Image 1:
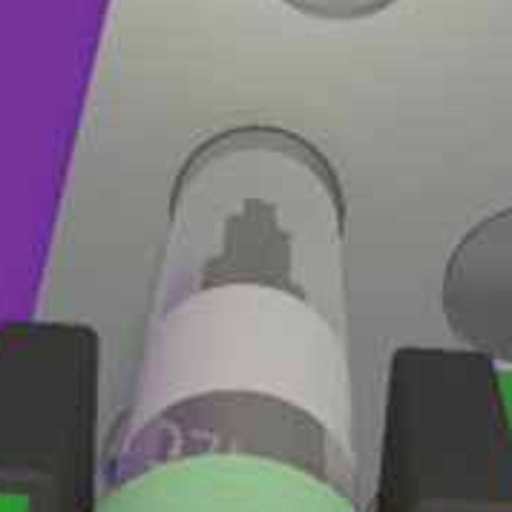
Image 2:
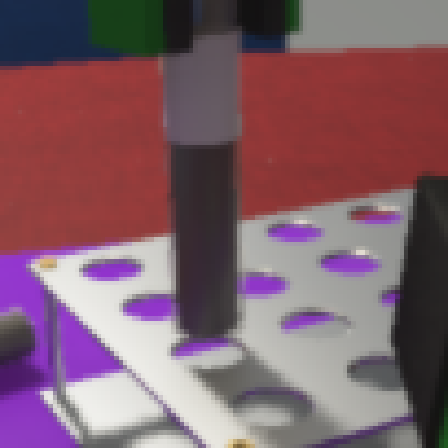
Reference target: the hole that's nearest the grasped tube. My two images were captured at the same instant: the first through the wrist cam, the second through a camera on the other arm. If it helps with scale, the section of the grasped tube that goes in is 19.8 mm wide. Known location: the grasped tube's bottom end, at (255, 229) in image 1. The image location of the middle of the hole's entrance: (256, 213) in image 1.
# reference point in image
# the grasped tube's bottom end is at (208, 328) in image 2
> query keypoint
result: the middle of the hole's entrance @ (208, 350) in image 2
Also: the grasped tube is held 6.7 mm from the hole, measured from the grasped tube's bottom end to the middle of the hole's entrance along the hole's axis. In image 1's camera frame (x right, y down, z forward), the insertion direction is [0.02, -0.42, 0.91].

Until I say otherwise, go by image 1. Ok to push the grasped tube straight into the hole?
Yes. It's lined up and straight, so slide it straight in.
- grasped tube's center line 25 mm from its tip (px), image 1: (251, 291)
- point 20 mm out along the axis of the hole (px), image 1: (253, 259)
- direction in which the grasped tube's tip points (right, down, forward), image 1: [0.02, -0.42, 0.91]
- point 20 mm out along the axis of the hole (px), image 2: (206, 283)
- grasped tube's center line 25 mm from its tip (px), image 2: (205, 243)
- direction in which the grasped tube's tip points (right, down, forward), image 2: [0.04, 0.93, 0.38]
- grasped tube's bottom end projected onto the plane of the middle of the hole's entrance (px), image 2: (208, 350)
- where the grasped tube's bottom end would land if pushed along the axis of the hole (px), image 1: (256, 214)
